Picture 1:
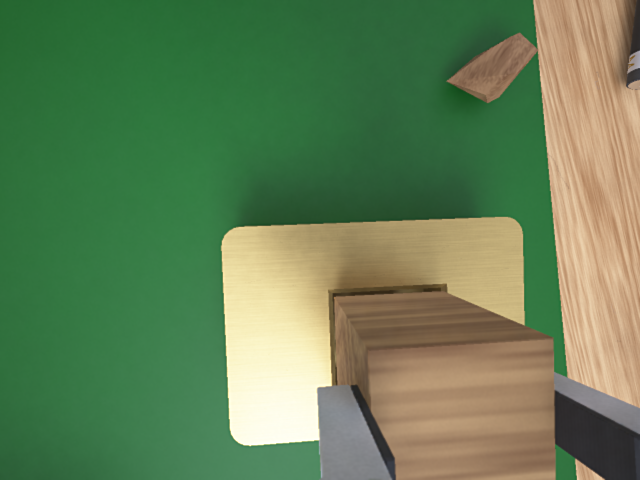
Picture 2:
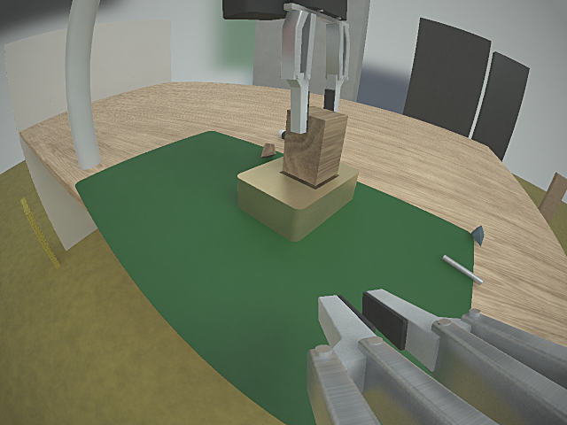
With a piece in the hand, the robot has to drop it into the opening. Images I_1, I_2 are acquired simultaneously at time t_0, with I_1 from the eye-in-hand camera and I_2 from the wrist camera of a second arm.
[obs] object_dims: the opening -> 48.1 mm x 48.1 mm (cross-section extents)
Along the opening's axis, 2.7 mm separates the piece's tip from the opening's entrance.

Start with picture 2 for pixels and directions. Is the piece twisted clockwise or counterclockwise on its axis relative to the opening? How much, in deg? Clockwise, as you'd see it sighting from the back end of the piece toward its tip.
0°
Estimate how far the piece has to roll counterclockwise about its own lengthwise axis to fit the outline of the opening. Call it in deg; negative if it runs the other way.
0
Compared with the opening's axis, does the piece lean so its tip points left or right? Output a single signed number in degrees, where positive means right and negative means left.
0
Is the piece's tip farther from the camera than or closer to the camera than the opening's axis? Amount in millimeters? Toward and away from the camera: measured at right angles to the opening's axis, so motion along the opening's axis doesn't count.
0.4 mm closer
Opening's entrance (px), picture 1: [390, 346]
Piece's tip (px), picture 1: [390, 348]
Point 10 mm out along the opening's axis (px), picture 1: [396, 353]
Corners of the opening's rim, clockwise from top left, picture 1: [332, 293], [442, 288], [445, 397], [337, 404]
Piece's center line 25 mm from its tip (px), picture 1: [408, 369]
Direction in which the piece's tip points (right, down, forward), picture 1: [-0.08, -0.04, 1.00]
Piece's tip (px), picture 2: [310, 171]
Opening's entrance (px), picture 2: [310, 173]
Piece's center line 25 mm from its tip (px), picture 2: [313, 152]
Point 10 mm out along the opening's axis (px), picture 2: [311, 166]
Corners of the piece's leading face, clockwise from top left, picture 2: [282, 170], [306, 160], [337, 173], [315, 186]
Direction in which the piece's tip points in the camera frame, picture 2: [-0.07, 0.81, 0.59]
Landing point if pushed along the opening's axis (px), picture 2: [310, 173]
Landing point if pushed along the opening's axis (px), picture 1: [389, 346]
